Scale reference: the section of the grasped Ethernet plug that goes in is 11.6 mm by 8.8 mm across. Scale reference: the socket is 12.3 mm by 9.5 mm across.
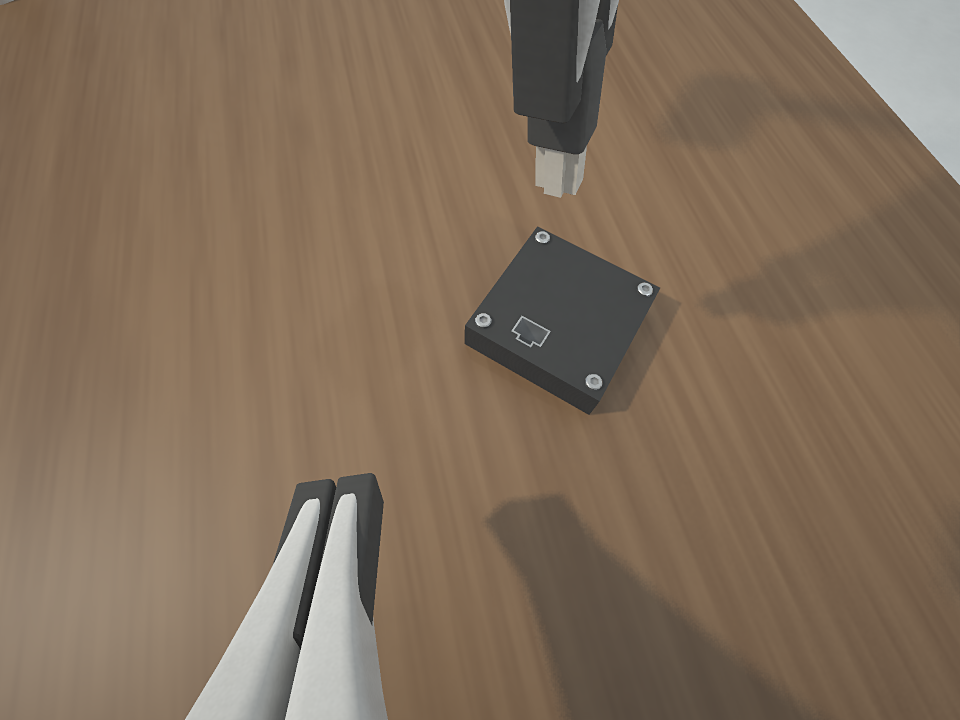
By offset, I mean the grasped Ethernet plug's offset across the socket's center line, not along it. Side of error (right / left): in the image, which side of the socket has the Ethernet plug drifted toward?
Left

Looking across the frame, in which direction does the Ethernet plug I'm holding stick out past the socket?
To the left.

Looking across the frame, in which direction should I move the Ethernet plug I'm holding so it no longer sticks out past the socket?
To the right.

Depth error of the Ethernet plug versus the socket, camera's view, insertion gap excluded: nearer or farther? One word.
farther

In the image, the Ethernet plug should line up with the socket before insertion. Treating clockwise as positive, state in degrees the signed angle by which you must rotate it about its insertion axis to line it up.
+7°

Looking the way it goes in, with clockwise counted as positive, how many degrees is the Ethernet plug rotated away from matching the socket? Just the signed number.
-7

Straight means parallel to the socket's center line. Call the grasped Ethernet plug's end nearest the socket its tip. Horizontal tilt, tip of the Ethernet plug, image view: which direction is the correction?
Left

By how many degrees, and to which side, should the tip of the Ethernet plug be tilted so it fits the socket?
9° to the left

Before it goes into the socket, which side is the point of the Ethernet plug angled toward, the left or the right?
It's angled toward the right.
